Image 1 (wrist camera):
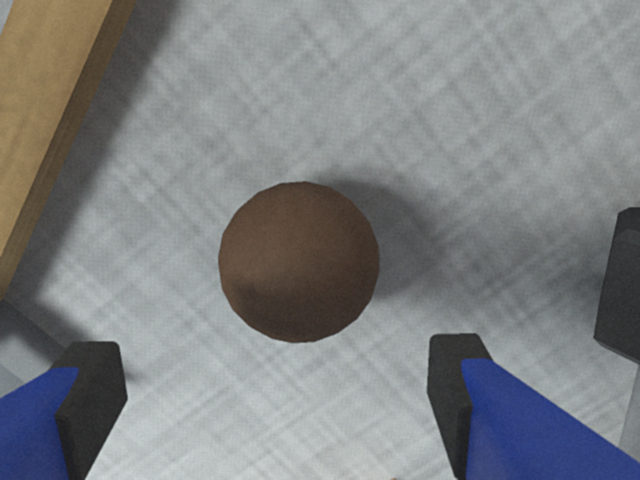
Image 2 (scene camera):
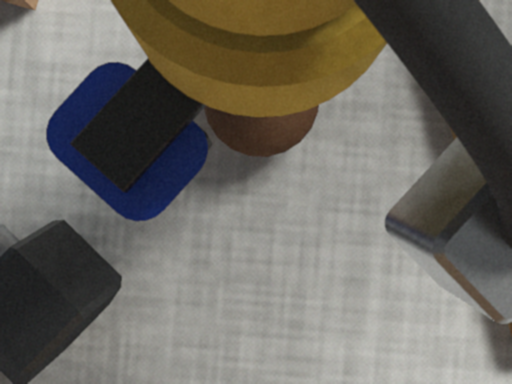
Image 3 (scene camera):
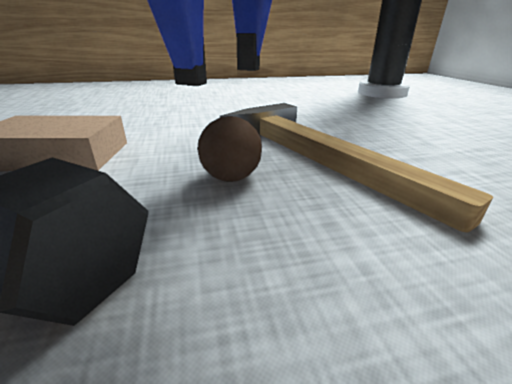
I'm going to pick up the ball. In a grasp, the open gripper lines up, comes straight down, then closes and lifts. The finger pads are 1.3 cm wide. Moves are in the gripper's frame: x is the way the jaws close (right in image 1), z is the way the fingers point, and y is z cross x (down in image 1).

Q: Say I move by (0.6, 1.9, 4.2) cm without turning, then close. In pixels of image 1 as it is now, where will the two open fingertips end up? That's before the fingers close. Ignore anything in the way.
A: (198, 348) and (415, 343)

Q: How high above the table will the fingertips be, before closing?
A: 3.4 cm

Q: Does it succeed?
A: No.
